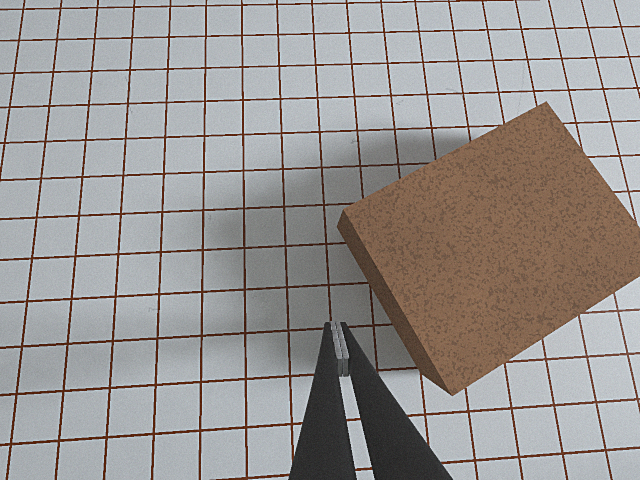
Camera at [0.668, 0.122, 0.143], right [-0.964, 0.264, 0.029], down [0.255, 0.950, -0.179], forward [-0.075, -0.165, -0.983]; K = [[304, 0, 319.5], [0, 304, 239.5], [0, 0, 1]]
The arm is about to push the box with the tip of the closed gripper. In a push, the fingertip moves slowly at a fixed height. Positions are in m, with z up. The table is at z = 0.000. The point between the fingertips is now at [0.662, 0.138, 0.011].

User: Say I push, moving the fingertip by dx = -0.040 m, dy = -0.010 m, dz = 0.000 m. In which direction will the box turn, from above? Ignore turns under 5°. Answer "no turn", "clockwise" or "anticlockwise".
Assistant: no turn
